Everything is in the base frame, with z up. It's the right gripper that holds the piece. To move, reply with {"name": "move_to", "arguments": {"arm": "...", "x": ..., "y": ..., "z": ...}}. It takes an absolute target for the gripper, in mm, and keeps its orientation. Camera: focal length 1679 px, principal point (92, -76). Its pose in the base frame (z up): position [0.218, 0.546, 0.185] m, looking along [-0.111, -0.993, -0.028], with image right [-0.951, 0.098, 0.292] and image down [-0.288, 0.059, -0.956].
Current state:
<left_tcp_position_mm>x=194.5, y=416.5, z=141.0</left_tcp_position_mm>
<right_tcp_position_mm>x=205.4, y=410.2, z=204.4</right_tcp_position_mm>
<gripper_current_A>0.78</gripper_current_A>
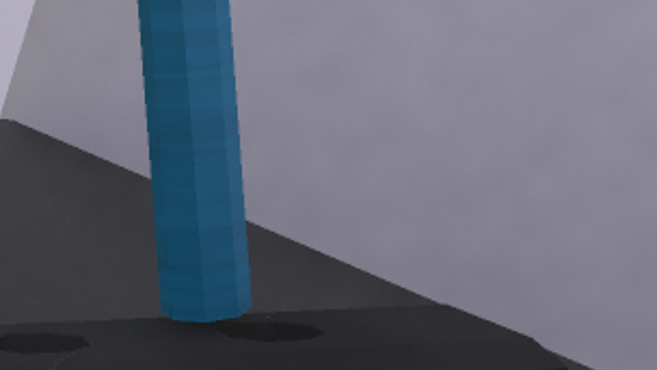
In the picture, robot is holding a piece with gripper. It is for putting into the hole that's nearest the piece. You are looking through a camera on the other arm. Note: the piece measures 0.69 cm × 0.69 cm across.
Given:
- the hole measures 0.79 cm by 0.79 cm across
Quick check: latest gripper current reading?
0.78 A
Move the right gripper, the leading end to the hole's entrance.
{"name": "move_to", "arguments": {"arm": "right", "x": 200.5, "y": 413.2, "z": 204.8}}
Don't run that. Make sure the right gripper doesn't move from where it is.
{"name": "move_to", "arguments": {"arm": "right", "x": 205.4, "y": 410.2, "z": 204.4}}
